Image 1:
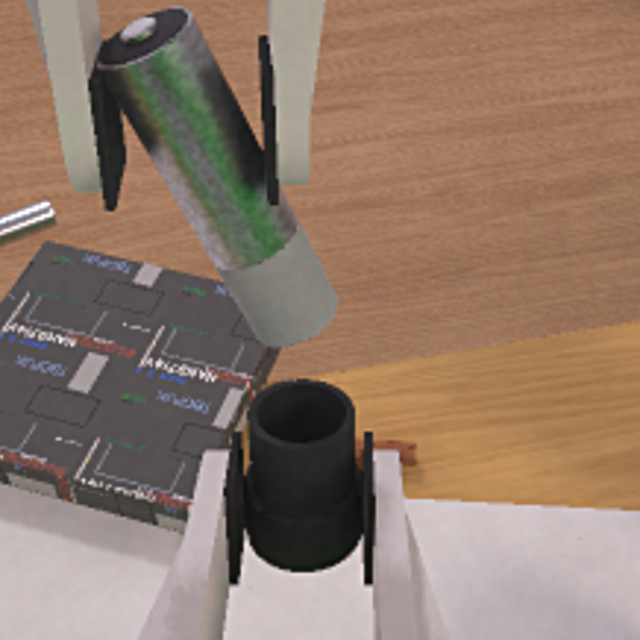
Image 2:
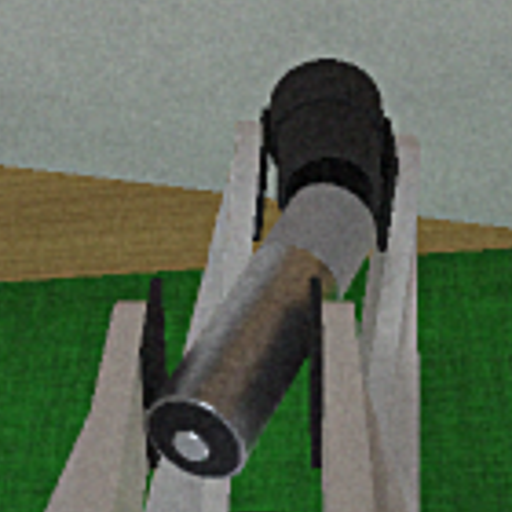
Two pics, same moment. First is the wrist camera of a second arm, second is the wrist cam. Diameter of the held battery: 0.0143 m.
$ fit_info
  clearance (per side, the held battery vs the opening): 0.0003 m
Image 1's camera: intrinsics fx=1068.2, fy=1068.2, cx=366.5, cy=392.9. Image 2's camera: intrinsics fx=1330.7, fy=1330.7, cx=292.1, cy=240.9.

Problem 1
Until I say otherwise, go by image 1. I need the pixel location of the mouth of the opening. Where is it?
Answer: [301, 412]
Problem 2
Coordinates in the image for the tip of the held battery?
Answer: [297, 317]
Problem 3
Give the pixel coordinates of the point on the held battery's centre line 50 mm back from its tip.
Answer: [141, 35]
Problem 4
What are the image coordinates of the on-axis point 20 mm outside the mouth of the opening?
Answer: [298, 312]
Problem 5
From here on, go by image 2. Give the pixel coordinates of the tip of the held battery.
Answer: [333, 221]
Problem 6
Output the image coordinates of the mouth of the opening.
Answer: [329, 194]
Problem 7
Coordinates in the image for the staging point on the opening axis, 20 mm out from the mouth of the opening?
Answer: [332, 268]
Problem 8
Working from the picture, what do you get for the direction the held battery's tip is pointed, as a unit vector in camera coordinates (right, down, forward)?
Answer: [0.38, -0.57, 0.73]
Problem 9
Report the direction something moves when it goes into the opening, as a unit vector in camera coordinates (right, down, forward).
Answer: [0.00, -0.60, 0.80]
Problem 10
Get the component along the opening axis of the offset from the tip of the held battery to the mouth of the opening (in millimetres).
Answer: 15.1 mm
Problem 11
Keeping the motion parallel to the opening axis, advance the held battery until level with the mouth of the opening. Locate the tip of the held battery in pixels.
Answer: [330, 166]
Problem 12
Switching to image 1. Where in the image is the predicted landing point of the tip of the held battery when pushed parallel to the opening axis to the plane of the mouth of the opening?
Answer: [300, 391]
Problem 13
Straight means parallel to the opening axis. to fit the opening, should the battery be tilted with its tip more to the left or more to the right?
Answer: left
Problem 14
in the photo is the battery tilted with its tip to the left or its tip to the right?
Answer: right
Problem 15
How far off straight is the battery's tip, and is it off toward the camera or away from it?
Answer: 2°, away from the camera
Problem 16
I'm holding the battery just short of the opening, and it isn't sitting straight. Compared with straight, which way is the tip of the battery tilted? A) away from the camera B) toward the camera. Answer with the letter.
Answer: A
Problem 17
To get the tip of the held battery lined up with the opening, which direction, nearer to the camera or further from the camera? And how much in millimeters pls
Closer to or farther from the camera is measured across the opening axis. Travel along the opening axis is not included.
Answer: nearer, 5.5 mm
